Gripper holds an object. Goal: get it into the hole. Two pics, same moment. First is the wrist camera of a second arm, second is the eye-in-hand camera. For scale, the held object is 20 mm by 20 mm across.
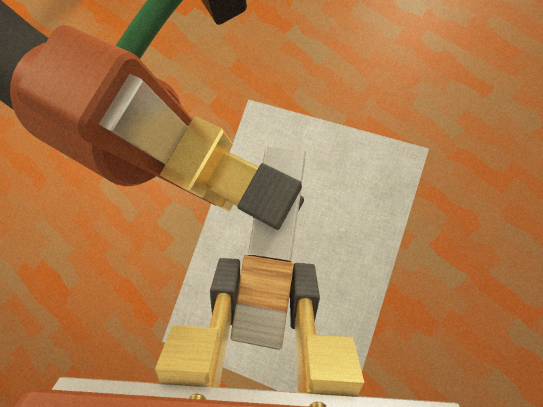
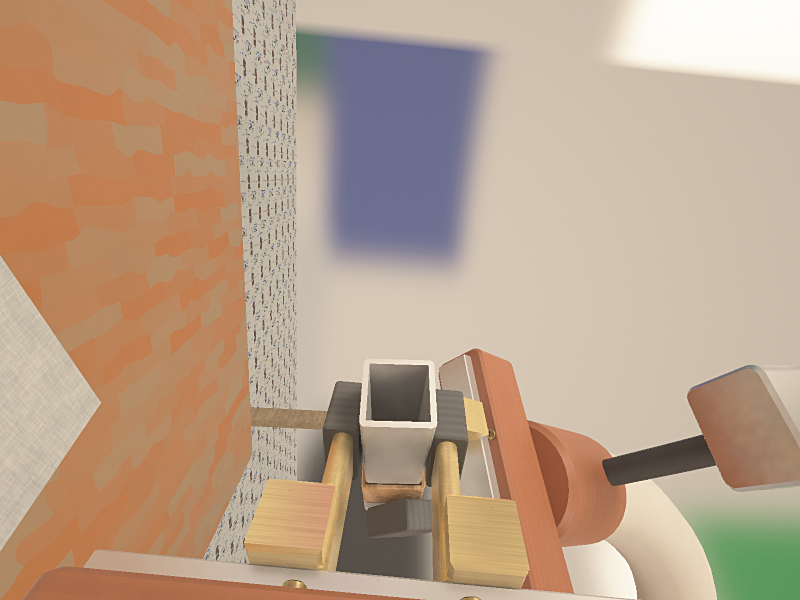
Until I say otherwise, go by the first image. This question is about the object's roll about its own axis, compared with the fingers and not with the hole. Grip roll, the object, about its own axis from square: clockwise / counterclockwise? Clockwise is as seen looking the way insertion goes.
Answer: counterclockwise
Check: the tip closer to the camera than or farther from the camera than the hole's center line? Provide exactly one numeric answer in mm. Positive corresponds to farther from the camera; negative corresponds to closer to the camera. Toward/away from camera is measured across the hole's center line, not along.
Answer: 0.1
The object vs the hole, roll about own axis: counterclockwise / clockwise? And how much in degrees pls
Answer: 0°
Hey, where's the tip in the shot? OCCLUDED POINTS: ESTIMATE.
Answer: (271, 256)
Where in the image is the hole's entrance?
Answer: (270, 258)
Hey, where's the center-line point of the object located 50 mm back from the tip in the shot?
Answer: (285, 159)
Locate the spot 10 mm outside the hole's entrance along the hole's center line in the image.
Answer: (273, 237)
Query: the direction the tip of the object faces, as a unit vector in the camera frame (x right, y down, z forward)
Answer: [-0.15, 0.98, -0.14]
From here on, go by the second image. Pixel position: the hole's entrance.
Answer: (393, 456)
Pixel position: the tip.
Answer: (393, 455)
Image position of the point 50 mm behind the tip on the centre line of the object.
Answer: (398, 394)
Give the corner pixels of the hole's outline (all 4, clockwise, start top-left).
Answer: (368, 428), (420, 430), (421, 485), (364, 484)
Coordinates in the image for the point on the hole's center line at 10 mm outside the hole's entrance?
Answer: (394, 446)
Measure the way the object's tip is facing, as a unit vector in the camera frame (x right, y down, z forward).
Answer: [-0.03, 0.62, 0.78]
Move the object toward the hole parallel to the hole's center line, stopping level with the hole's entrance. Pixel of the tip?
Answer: (393, 455)
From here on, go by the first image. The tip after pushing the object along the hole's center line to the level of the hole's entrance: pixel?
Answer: (270, 258)
